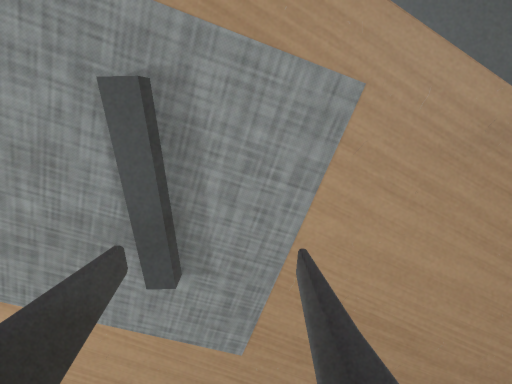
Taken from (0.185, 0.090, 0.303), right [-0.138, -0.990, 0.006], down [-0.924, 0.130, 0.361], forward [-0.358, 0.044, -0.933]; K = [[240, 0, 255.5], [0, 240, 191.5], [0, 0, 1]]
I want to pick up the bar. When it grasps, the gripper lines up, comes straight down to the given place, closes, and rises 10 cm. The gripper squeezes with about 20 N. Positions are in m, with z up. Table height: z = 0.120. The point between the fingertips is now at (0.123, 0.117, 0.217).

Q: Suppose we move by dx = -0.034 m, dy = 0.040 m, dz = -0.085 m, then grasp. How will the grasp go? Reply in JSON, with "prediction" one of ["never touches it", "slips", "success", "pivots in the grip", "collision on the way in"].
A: {"prediction": "collision on the way in"}

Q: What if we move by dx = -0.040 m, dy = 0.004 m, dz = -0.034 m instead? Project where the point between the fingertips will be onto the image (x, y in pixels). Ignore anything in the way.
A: (227, 279)

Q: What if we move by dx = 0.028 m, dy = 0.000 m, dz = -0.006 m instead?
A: (200, 195)

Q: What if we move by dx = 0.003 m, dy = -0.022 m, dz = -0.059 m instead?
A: (259, 195)

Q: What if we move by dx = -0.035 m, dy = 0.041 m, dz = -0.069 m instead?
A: (184, 246)
